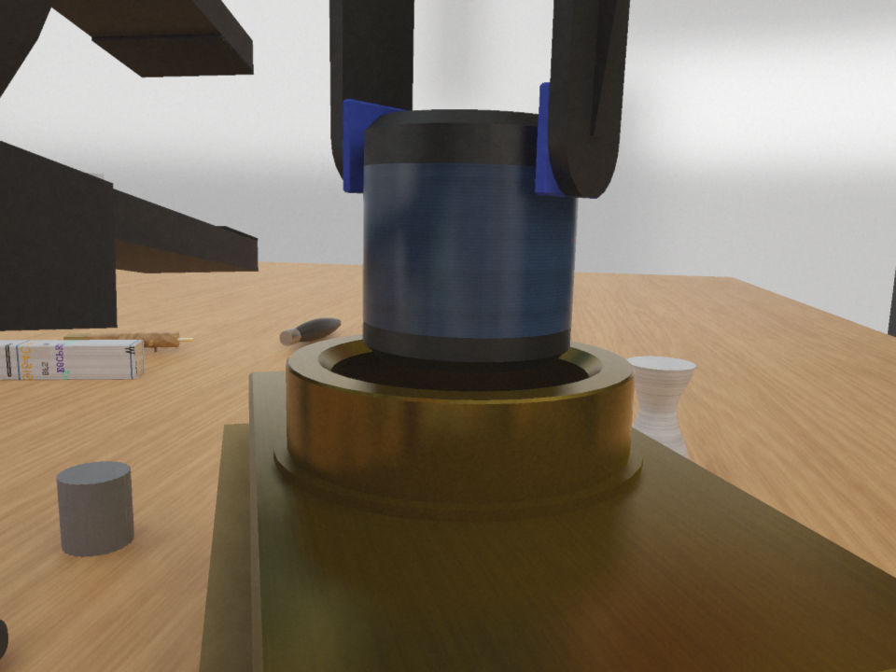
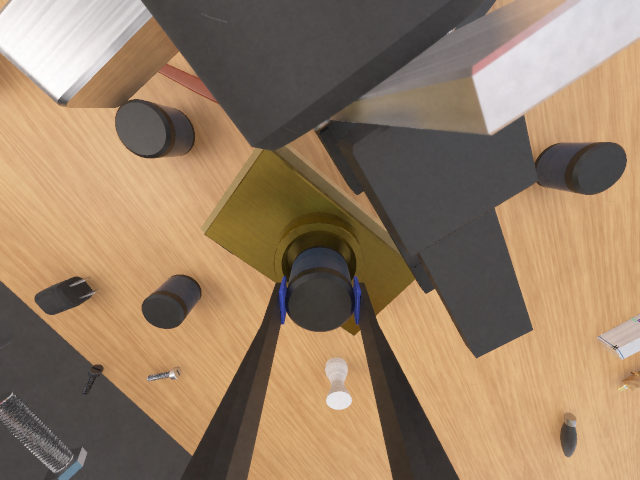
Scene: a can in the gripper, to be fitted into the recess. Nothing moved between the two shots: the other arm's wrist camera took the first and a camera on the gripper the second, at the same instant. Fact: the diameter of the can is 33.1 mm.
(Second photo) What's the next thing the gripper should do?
It's lined up and straight, so slide it straight in.
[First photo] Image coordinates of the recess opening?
(460, 357)
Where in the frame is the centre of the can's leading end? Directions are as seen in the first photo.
(465, 352)
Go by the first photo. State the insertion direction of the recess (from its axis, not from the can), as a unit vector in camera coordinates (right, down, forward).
[-0.02, 0.99, 0.17]
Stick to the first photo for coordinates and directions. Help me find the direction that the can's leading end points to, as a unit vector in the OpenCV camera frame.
[-0.03, 0.98, 0.17]
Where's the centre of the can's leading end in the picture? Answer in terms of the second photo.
(319, 269)
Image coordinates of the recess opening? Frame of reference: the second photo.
(319, 266)
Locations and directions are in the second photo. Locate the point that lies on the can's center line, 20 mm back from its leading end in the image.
(319, 287)
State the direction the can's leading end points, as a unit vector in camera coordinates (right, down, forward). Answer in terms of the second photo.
[0.00, -0.35, 0.94]
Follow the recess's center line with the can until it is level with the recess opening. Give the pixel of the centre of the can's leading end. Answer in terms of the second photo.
(319, 269)
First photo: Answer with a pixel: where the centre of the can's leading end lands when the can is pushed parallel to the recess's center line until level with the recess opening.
(465, 354)
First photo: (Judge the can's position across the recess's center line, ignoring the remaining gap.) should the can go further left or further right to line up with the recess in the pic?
further left
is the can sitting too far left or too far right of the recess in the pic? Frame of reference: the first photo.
too far right
